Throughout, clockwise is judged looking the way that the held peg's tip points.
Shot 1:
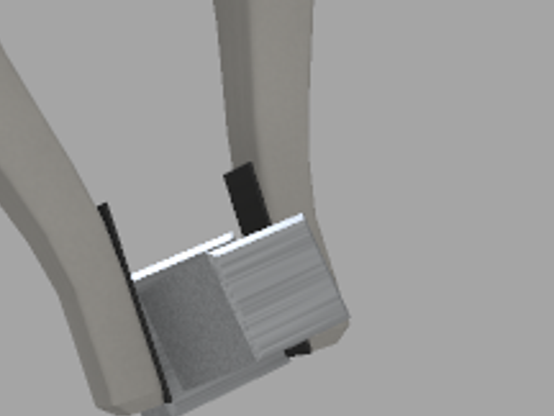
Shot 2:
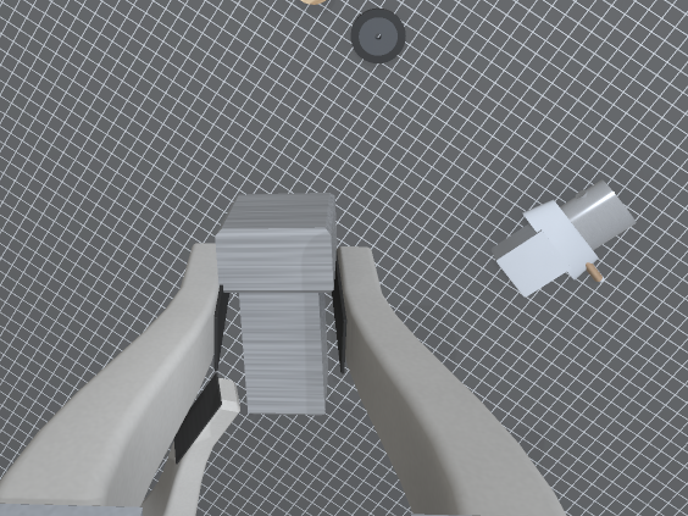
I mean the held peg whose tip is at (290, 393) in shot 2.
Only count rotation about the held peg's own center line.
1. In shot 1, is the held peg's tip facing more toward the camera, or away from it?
Toward
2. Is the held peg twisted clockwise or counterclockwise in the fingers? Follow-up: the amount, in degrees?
Clockwise, 6°
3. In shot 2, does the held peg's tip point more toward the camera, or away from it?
Away
